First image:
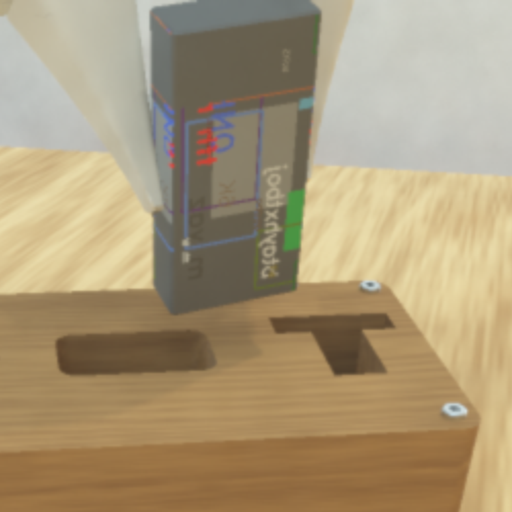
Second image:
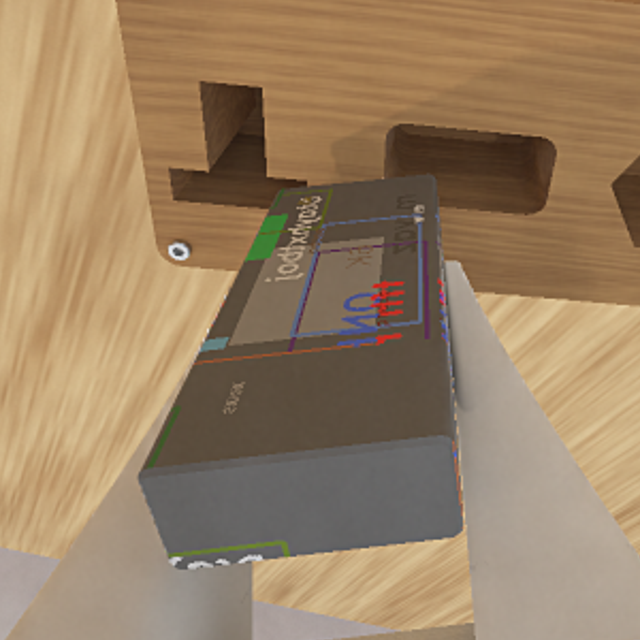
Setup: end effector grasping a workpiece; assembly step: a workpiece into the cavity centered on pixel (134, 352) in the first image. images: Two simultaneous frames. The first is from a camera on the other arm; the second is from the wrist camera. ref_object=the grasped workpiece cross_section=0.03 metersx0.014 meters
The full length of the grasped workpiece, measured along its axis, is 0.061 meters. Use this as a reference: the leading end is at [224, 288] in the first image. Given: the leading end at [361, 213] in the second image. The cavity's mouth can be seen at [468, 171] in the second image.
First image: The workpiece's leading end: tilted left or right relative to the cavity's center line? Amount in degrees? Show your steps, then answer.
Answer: Leading end at [224, 288]
50 mm back along its center line: [233, 67]
If it were straight, that would be at [241, 56]
The difference has a component of 8.7 px left
At about 5.1 px/mm, that's 8.7 / 5.1 = 1.7 mm
Its back end leans asin(1.7 / 50) = 2° that way, so its leading end points right
Answer: right, 2°
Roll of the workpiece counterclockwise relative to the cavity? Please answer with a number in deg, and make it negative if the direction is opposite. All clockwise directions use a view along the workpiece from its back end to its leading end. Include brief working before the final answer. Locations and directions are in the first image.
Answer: Across its leading end, its midline runs from [163, 300] to [284, 276]
Matched to the cavity, that would run from [160, 293] to [288, 282]
So it's rolled about 11° counterclockwise
Answer: 11
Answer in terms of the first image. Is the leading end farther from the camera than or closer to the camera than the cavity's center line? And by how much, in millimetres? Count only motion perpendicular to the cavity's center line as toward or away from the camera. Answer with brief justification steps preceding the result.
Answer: The first image: leading end at [224, 288], cavity at [134, 352]
The second image: leading end at [361, 213], cavity at [468, 171]
Let g be the gap along the axis, d the offset away from the first image's camera, and s the offset to the right in the first image
s ≈ 19.4 mm
In the first image it looks 14.7 mm out along the axis: 0.88 g + 0.47 d - 0.02 s = 14.7
In the second image it looks 7.8 mm out along the axis: 0.51 g + 0.82 d - 0.26 s = 7.8
Solving: g = 13.1 mm, d = 7.5 mm
Answer: farther, 7.5 mm
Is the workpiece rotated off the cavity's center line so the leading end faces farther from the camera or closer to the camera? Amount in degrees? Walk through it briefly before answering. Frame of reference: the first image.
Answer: If it were straight, the workpiece would be seen about 65° from end-on
It's seen about 57° from end-on
Its back end leans 65 - 57 = 8° closer to the camera, so its leading end points farther from the camera
Answer: farther, 8°
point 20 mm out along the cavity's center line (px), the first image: [136, 270]
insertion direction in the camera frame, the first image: [-0.01, 0.81, 0.58]
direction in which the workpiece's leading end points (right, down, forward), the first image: [0.03, 0.73, 0.68]
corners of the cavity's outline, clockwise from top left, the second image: [386, 121], [560, 138], [543, 216], [382, 201]
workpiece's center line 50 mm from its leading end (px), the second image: [323, 417]
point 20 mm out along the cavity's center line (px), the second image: [469, 227]
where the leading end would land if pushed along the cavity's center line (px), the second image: [370, 177]
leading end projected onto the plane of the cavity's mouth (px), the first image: [220, 340]
